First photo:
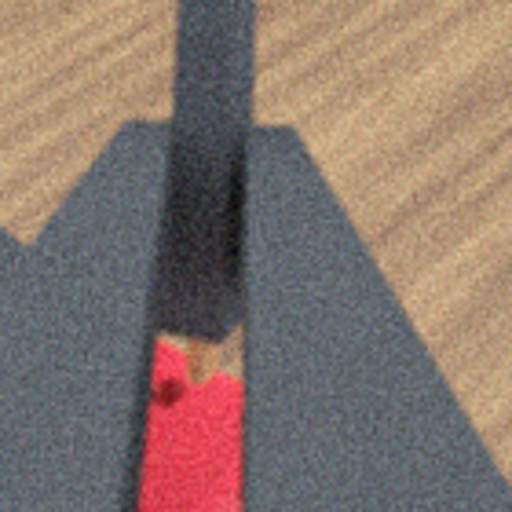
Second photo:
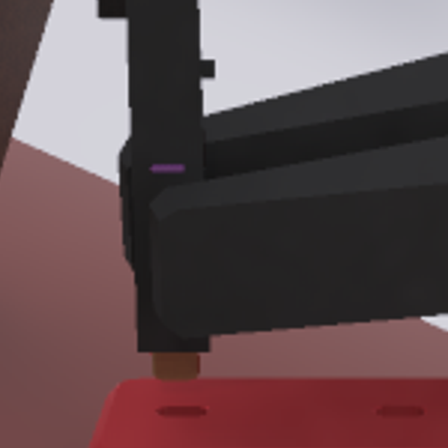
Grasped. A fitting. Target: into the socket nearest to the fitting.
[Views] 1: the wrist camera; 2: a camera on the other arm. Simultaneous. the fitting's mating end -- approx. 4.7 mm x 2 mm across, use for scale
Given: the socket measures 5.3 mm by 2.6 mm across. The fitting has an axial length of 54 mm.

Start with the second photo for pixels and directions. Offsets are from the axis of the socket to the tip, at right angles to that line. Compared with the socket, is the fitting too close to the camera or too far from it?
Too far
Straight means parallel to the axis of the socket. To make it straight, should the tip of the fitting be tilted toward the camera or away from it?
The tip should be tilted 16° toward the camera.
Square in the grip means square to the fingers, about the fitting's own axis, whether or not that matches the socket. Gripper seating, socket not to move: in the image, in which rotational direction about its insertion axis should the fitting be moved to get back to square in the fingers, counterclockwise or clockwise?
Counterclockwise
